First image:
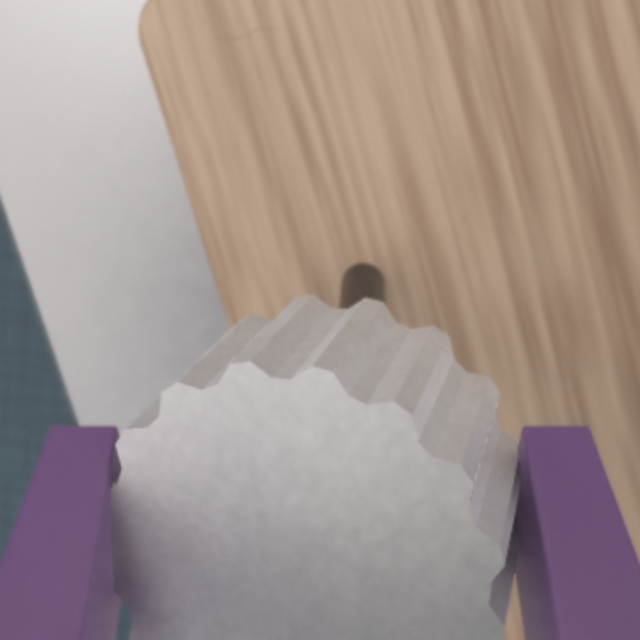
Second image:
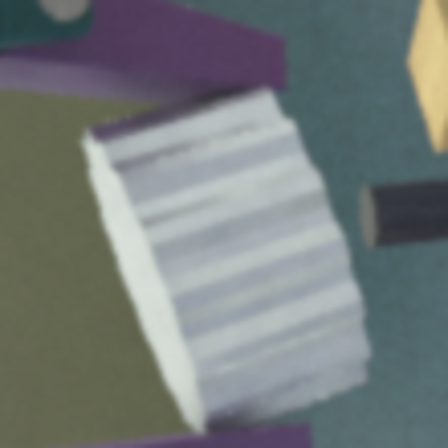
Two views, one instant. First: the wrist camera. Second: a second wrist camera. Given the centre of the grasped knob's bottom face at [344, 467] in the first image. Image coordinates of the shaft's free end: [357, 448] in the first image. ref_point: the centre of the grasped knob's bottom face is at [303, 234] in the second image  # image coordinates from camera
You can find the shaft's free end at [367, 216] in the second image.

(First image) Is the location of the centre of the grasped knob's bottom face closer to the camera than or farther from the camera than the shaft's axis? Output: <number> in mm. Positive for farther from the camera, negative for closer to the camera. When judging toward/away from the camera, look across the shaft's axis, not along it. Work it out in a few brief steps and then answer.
The first image: leading end at [344, 467], shaft at [357, 448]
The second image: leading end at [303, 234], shaft at [367, 216]
Let g be the gap along the axis, d the offset away from the first image's camera, and s the offset to the right in the first image
s ≈ -1.0 mm
In the first image it looks 1.7 mm out along the axis: 0.45 g + 0.89 d + 0.01 s = 1.7
In the second image it looks 6.3 mm out along the axis: 0.97 g - 0.23 d + 0.01 s = 6.3
Solving: g = 6.2 mm, d = -1.2 mm
Final answer: -1.2

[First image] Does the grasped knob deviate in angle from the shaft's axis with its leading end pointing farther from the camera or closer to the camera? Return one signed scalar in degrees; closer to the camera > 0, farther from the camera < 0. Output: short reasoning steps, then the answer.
Leading end at [344, 467]
10 mm back along its center line: [311, 526]
If it were straight, that would be at [341, 529]
The difference has a component of 1.2 px farther from the camera
At about 11.71 px/mm, that's 1.2 / 11.71 = 0.1 mm
Its back end leans asin(0.1 / 10) = 1° that way, so its leading end points closer to the camera
Final answer: 1

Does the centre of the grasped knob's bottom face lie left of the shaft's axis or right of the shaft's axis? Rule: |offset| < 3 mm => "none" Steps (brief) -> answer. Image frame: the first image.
Leading end at [344, 467], shaft at [357, 448]
Gap along the axis ≈ 6.2 mm
Pushed straight on, it lands at [346, 435]
Its miss has a component of 11.1 px left
Scale that way ≈ 10.61 px/mm
Offset = 11.1 / 10.61 = 1.0 mm
Final answer: none

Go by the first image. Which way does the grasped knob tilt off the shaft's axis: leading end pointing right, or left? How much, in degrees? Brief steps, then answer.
Leading end at [344, 467]
10 mm back along its center line: [311, 526]
If it were straight, that would be at [341, 529]
The difference has a component of 29.6 px left
At about 12.72 px/mm, that's 29.6 / 12.72 = 2.3 mm
Its back end leans asin(2.3 / 10) = 13° that way, so its leading end points right
Final answer: 13 deg right

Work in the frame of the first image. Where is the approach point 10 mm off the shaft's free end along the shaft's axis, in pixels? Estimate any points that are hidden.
[355, 503]

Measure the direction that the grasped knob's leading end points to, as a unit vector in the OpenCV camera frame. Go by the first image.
[0.28, -0.17, 0.94]

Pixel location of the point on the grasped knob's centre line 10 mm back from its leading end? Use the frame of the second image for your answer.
[204, 269]

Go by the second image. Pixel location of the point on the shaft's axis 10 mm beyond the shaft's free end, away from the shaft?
[265, 227]

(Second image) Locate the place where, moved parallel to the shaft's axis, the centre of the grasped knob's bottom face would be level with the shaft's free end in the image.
[365, 228]

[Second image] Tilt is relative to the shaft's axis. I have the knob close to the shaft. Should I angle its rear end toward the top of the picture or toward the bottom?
Top

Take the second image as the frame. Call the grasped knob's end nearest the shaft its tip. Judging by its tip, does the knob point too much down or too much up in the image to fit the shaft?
up
